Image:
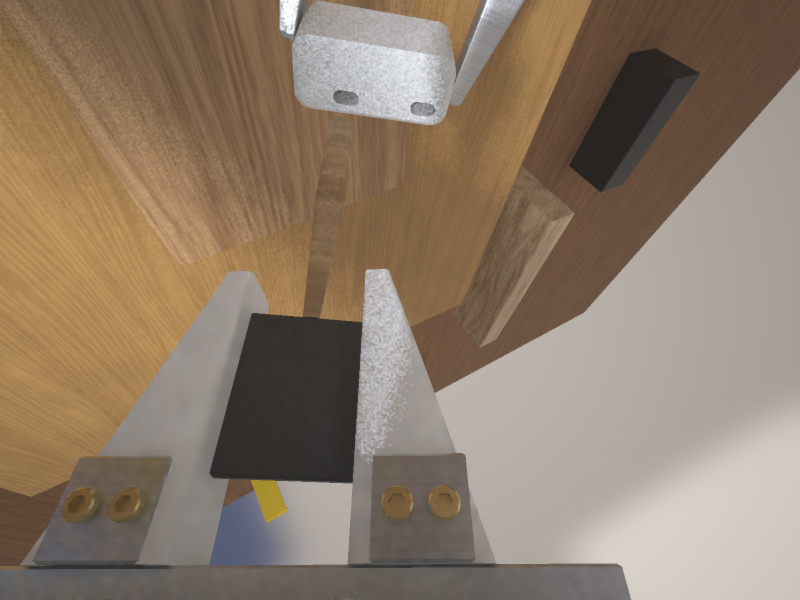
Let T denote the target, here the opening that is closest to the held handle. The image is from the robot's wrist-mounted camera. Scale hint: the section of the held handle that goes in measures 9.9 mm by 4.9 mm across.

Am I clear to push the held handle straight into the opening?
Yes. It's lined up and straight, so push it straight in.
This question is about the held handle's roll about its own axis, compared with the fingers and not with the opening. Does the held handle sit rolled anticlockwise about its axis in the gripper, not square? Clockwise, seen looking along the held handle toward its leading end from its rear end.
No
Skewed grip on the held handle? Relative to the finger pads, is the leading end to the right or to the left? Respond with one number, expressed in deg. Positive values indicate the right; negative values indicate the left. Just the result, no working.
0
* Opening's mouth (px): (345, 98)
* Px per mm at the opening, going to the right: 2.4
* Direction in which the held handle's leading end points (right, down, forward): [0.00, -0.81, 0.58]
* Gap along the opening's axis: 16 mm
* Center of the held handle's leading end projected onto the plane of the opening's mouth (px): (345, 98)
